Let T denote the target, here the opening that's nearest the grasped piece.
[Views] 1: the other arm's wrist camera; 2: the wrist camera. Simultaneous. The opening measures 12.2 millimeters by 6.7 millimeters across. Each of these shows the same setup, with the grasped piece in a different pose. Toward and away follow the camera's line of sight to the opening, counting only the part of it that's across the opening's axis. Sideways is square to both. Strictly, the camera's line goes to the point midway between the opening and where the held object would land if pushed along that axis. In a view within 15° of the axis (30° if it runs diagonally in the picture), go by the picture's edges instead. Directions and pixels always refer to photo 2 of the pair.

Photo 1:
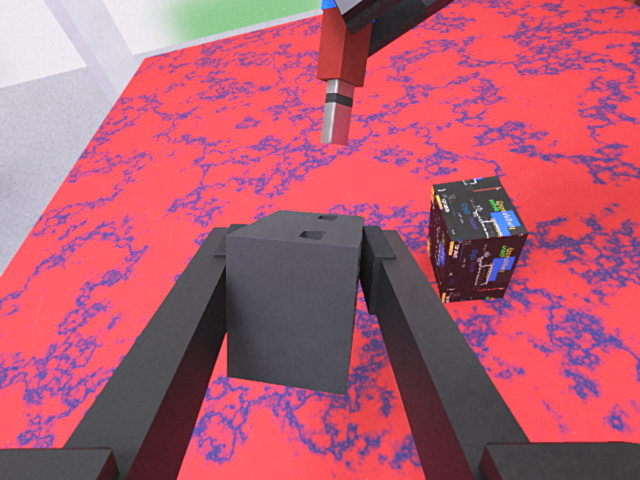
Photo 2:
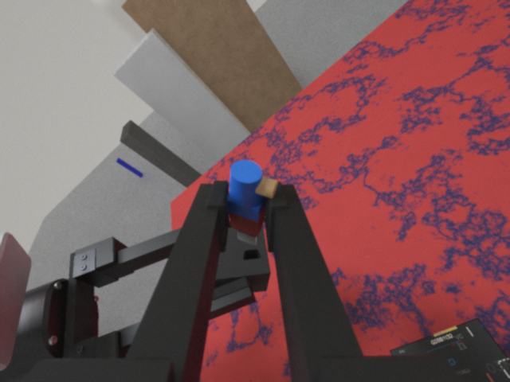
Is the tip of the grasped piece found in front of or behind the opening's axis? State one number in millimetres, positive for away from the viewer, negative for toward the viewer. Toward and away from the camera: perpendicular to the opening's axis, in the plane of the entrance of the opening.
-1.0
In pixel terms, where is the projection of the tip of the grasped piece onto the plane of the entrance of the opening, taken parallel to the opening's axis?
[248, 255]
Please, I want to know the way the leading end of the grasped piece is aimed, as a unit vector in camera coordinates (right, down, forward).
[-0.01, 0.52, 0.86]

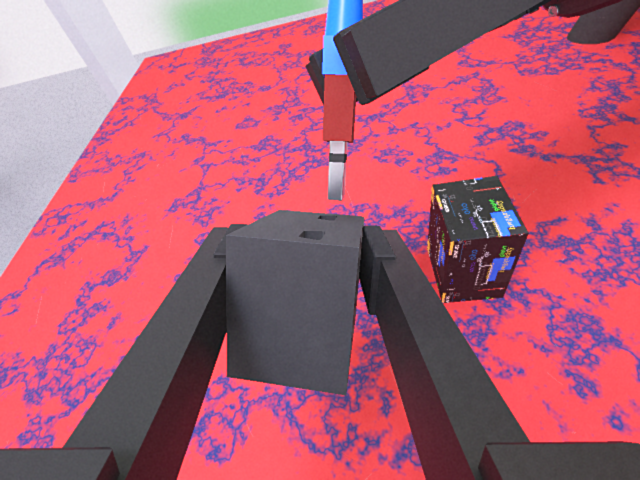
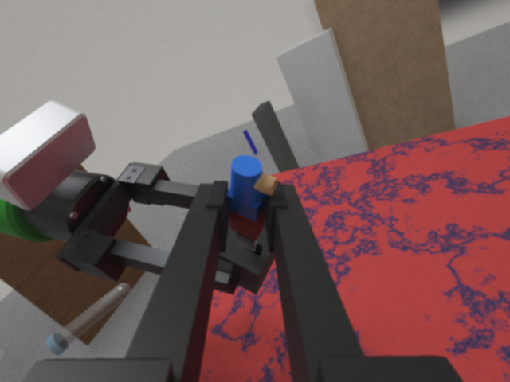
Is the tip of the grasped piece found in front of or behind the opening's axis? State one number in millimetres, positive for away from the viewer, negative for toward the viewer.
-1.6
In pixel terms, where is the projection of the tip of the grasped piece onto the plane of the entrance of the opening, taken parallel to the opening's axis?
[247, 249]
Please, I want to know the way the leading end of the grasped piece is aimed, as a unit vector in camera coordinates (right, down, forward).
[-0.01, 0.59, 0.81]

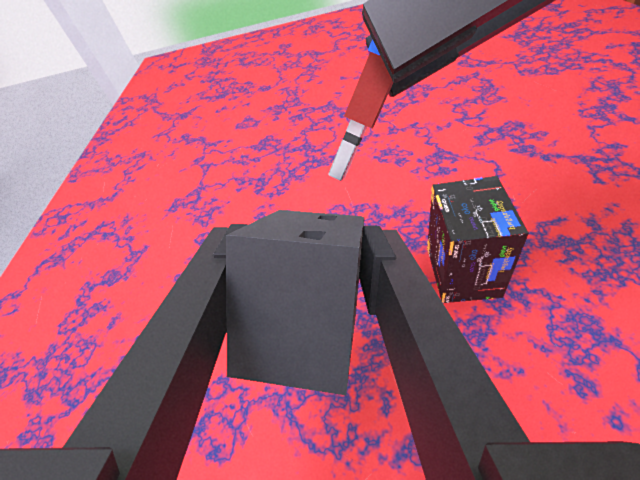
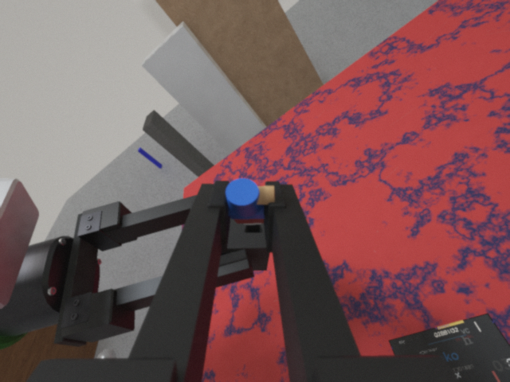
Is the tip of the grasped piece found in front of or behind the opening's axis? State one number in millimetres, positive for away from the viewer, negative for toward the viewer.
-2.5
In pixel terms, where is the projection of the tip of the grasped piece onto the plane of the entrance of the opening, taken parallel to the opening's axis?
[252, 231]
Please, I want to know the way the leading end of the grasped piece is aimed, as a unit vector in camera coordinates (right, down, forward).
[0.05, 0.25, 0.97]

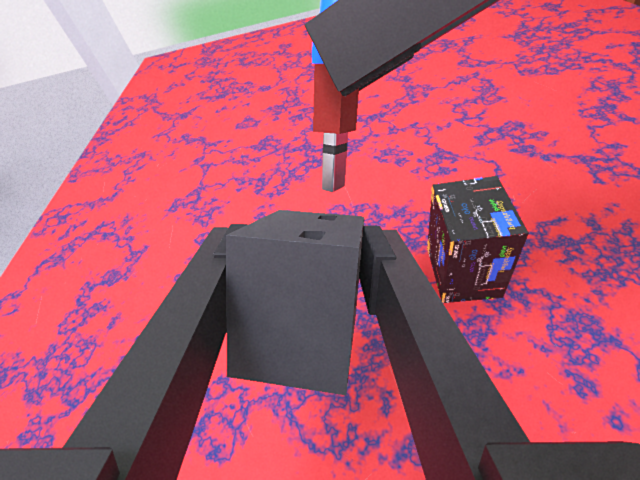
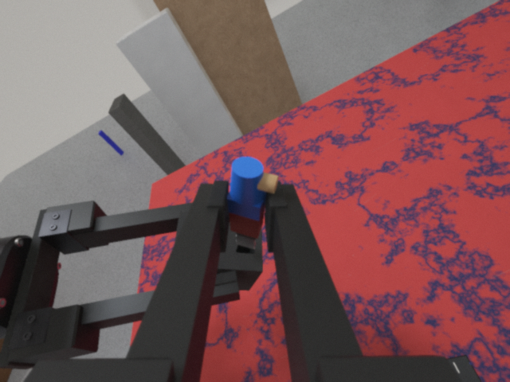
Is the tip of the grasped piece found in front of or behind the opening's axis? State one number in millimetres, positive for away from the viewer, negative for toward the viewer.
-1.8
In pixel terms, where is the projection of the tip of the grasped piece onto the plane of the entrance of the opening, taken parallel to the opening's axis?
[243, 250]
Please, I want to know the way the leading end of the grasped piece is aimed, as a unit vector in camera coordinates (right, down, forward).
[-0.03, 0.57, 0.82]

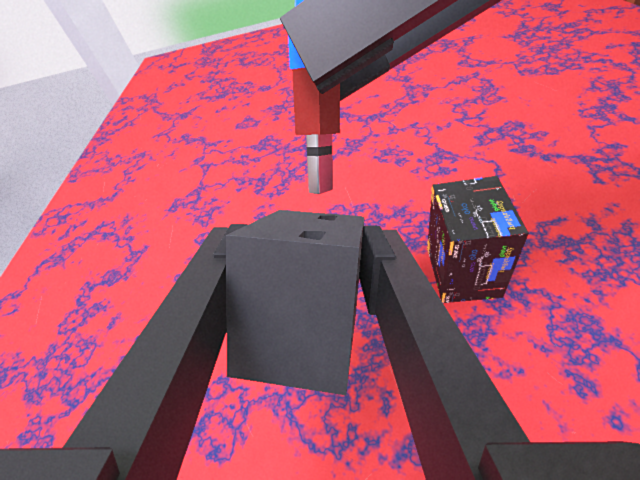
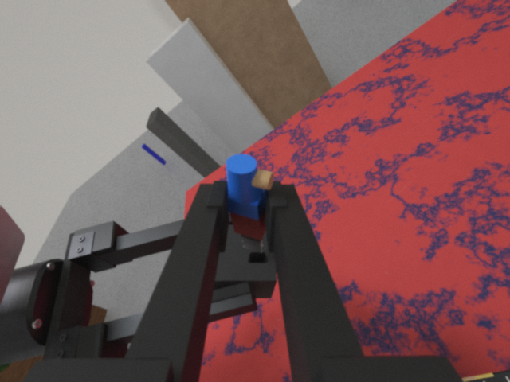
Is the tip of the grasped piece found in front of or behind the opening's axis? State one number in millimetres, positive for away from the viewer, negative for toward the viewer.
2.8
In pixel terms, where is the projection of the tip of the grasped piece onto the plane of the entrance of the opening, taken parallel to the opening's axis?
[253, 252]
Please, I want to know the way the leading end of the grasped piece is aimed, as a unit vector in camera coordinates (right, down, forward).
[0.07, 0.62, 0.78]

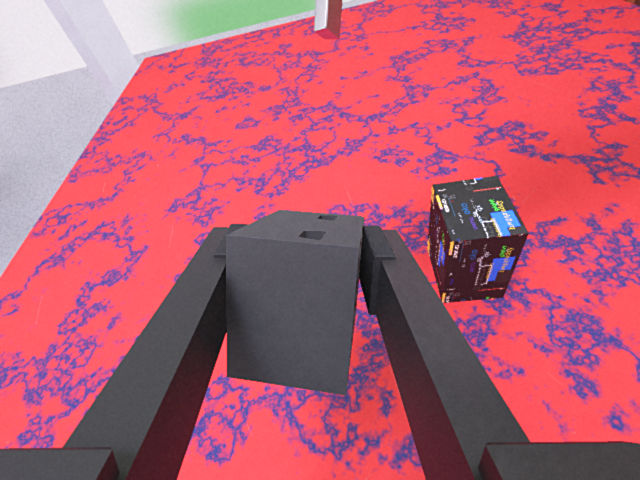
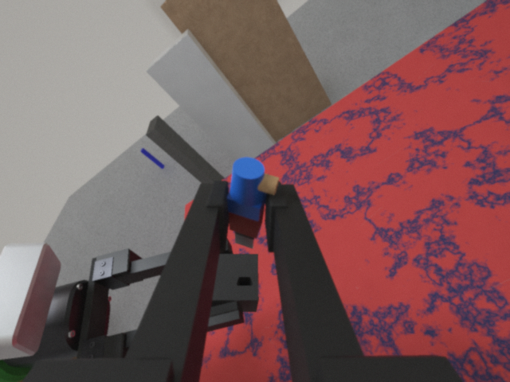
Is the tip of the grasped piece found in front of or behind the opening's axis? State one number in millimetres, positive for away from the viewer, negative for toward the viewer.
4.4
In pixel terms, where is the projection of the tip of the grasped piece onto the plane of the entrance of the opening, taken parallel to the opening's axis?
[244, 275]
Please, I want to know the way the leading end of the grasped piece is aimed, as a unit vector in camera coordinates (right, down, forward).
[-0.05, 0.56, 0.83]
